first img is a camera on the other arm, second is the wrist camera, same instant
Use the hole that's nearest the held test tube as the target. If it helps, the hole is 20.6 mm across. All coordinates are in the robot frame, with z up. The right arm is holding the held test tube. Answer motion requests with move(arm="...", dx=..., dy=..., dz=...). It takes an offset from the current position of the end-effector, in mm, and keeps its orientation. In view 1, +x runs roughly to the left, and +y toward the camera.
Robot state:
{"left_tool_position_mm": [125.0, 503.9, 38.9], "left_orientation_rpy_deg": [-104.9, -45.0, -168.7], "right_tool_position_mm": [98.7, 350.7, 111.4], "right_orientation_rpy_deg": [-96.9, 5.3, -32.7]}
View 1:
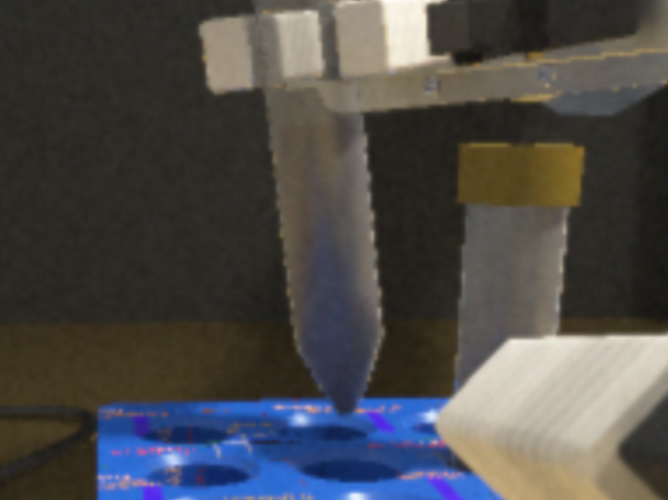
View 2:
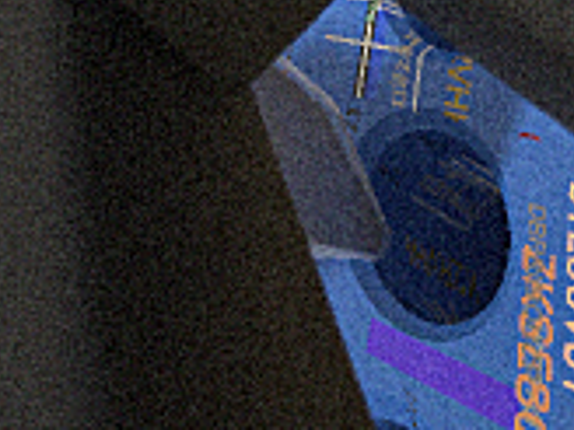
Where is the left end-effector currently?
[125.0, 503.9, 38.9]
